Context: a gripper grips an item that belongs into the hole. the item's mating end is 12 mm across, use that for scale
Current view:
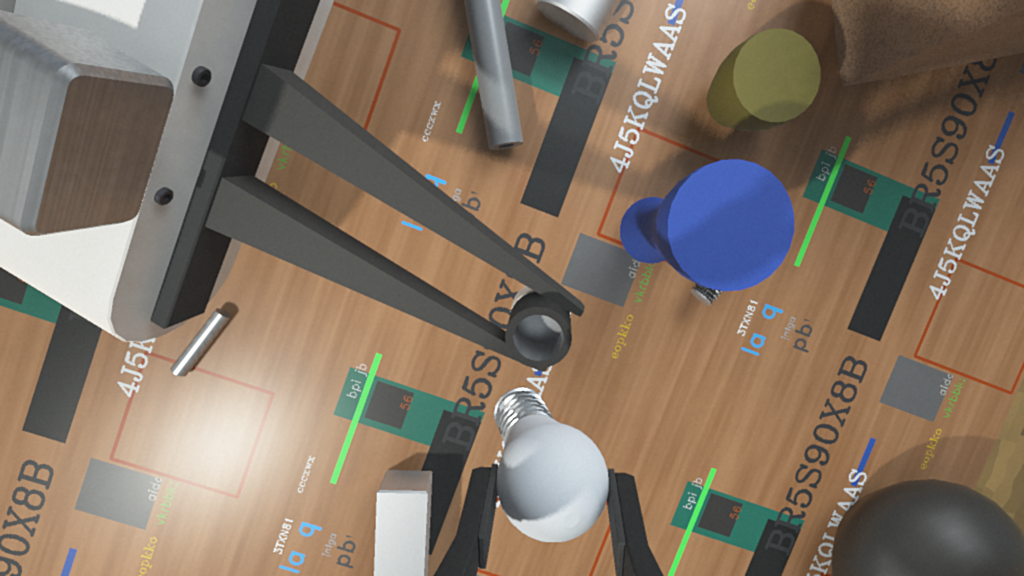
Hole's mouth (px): (538, 338)
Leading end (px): (518, 409)
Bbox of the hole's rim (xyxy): [513, 315, 563, 360]
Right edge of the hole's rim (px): (563, 341)
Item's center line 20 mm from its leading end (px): (544, 463)
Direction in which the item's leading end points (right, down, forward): [-0.26, -0.32, 0.91]
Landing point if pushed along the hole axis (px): (525, 361)
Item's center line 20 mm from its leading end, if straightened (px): (510, 463)
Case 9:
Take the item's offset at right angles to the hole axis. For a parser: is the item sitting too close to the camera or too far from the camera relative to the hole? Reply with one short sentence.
It is too far from the camera.
